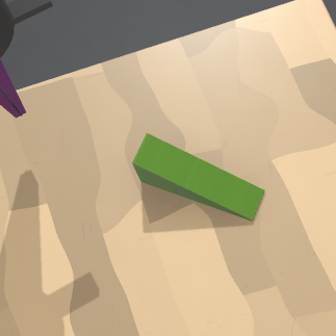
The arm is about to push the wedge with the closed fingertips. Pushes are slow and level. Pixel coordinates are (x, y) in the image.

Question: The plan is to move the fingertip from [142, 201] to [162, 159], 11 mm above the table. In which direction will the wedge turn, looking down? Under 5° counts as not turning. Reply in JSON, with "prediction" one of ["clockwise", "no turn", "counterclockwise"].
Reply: {"prediction": "clockwise"}
